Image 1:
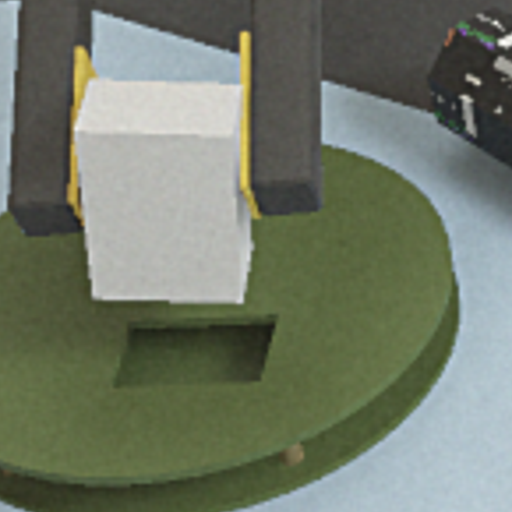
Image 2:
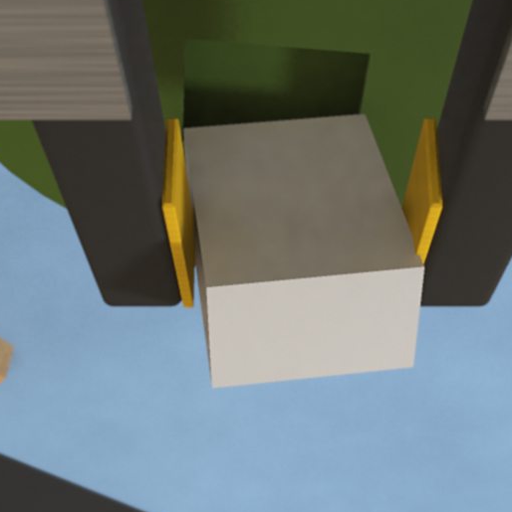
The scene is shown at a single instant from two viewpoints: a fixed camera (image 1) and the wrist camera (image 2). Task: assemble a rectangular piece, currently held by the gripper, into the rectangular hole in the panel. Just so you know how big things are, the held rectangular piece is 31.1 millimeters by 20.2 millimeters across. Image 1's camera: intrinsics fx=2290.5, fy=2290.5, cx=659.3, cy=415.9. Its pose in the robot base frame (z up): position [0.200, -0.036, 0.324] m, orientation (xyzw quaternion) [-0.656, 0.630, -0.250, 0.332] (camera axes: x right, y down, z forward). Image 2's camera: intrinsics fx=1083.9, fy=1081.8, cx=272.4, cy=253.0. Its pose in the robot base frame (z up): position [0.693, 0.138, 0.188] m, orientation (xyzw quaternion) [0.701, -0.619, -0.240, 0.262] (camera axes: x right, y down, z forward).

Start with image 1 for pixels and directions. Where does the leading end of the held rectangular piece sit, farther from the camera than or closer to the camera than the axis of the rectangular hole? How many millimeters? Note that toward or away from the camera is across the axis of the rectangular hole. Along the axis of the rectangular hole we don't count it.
0.6 mm closer
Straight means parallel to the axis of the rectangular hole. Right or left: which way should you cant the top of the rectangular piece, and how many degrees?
Left, 9 degrees
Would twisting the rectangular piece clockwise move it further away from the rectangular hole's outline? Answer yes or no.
No
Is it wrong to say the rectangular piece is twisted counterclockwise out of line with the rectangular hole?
No
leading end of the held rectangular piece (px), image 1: (174, 273)
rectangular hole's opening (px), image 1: (193, 350)
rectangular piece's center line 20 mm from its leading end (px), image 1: (167, 194)
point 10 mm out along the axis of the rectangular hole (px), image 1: (183, 315)
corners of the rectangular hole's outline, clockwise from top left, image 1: (130, 321), (278, 314), (260, 381), (106, 388)
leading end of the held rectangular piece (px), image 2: (275, 170)
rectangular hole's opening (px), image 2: (272, 99)
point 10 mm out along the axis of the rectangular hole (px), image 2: (272, 129)
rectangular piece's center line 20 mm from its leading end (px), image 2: (292, 240)
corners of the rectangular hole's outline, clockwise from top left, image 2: (185, 38), (370, 53), (353, 154), (181, 141)
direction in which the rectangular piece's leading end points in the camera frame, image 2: [-0.14, -0.63, 0.77]
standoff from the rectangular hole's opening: 21.8 mm
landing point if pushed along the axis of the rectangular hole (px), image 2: (276, 100)
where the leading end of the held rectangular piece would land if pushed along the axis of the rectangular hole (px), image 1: (196, 351)
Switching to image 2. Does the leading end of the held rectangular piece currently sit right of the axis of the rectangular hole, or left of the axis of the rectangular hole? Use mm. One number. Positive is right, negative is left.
0.7
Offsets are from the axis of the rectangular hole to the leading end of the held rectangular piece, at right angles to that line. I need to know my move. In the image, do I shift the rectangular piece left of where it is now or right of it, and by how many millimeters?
Left of it, 0.7 mm
